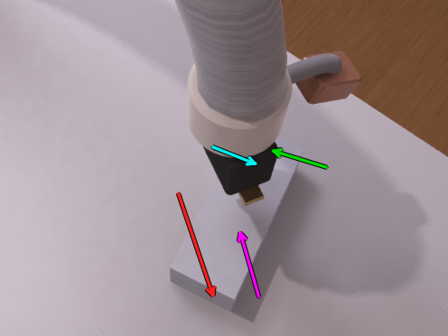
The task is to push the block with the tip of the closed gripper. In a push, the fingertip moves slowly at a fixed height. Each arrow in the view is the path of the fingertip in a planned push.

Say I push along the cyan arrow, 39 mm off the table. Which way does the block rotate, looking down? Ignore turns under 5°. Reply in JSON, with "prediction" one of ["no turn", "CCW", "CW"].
{"prediction": "CW"}
